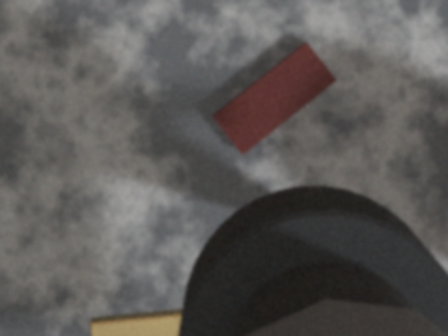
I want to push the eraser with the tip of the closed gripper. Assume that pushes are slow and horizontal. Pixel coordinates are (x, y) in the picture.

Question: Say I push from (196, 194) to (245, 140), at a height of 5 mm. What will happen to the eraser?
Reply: It slides along with almost no turn.
